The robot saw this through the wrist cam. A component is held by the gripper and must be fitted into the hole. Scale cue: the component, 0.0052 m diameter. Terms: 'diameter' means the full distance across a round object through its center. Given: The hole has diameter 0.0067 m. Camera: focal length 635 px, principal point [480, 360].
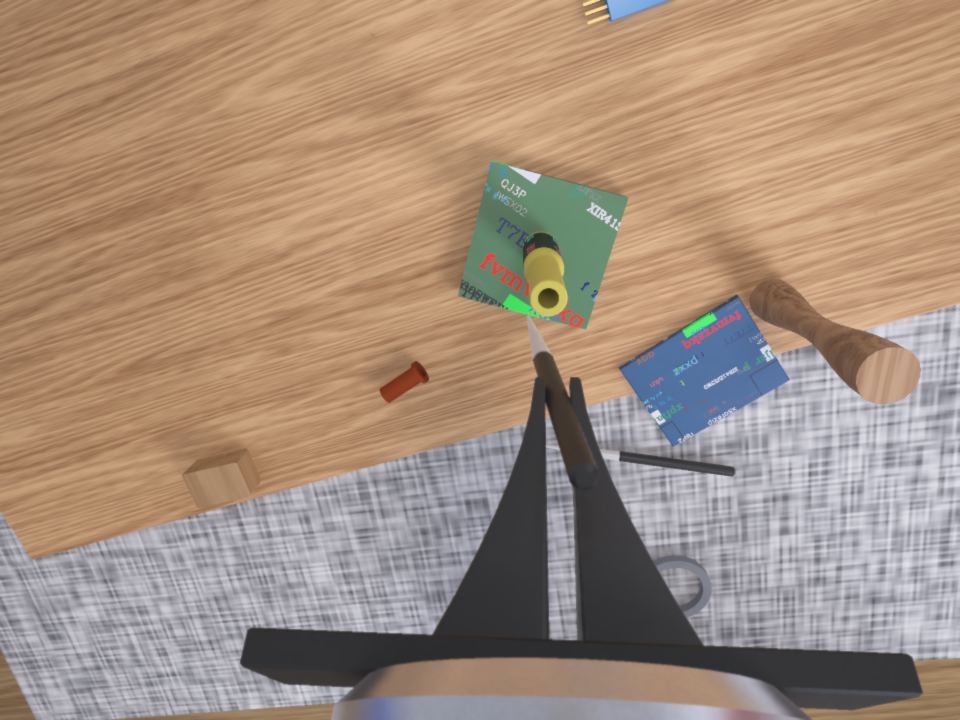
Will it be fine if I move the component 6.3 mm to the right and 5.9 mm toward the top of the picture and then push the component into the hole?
No. Tilt the component's tail end 5° to the left, pivoting on its leading end. Then make that move, and push it straight in.
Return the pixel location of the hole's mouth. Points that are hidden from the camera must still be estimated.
[548, 298]
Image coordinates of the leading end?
[527, 316]
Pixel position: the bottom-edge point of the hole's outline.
[548, 308]
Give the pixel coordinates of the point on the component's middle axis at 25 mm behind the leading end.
[536, 340]
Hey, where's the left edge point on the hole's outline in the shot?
[537, 298]
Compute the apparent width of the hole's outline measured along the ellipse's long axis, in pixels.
21 px
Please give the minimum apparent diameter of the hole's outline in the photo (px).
21 px
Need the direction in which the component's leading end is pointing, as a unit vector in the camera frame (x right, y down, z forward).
[-0.03, -0.34, 0.94]
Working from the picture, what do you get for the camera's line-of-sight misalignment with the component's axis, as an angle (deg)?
17°
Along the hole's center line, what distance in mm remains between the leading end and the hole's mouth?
Unclear when looking along the axis: probably 0 to 11 mm. A look from the side would settle it.
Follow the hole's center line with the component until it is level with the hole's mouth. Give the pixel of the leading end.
[527, 316]
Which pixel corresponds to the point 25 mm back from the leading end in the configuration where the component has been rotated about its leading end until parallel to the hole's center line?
[528, 340]
